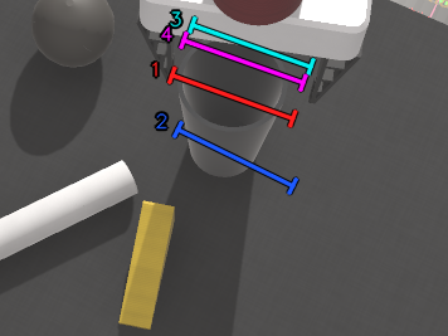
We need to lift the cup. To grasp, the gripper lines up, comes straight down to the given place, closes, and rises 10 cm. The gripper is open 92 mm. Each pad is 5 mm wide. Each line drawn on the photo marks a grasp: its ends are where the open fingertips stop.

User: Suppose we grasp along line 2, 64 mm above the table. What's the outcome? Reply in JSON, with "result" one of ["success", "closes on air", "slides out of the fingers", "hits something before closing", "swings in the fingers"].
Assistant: {"result": "hits something before closing"}
